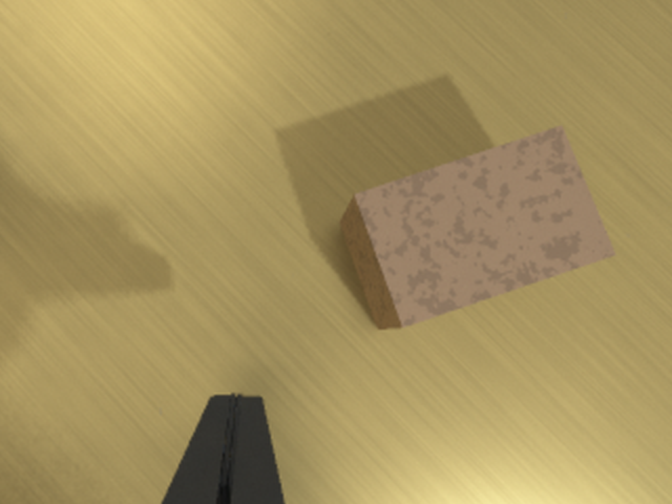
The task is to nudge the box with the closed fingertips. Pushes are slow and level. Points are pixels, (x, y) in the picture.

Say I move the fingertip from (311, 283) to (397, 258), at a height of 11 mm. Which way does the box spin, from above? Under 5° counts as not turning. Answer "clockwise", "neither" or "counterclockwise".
neither
